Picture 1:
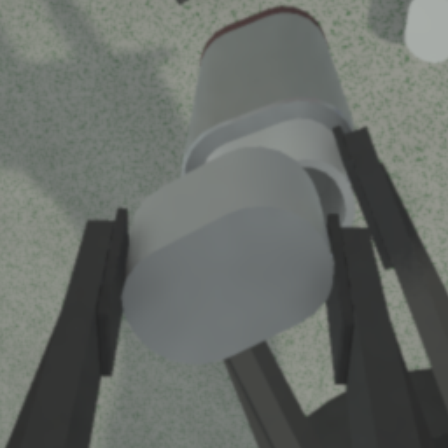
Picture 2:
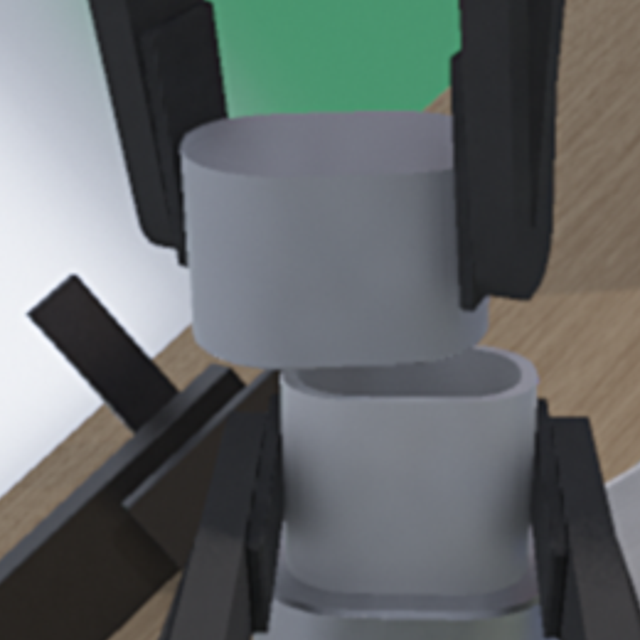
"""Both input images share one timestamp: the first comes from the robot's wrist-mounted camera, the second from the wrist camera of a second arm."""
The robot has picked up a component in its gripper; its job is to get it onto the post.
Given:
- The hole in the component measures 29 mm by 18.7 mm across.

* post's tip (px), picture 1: [275, 218]
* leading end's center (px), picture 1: [224, 221]
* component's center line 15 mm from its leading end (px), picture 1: [226, 269]
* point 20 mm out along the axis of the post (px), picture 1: [278, 271]
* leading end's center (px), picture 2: [340, 323]
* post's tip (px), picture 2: [408, 370]
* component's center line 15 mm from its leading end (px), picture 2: [339, 192]
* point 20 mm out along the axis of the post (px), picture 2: [411, 187]
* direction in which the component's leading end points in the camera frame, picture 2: [0.00, 0.89, 0.45]
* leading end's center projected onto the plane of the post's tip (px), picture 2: [340, 356]
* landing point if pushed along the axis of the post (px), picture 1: [224, 212]
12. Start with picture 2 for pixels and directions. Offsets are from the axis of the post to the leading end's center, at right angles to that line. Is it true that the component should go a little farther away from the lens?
No
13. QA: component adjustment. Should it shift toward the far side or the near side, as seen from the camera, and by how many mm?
Near side, 4.3 mm
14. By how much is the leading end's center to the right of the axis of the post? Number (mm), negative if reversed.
-7.4
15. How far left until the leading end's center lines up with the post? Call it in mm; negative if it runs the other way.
-7.4
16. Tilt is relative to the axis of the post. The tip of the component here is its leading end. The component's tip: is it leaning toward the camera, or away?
away
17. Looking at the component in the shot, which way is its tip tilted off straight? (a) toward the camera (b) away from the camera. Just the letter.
b
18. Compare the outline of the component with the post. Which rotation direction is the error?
Counterclockwise
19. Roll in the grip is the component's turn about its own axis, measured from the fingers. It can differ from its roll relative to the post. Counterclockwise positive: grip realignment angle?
-31°
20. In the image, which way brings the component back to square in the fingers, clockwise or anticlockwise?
clockwise
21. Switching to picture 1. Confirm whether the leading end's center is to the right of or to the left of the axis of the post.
left
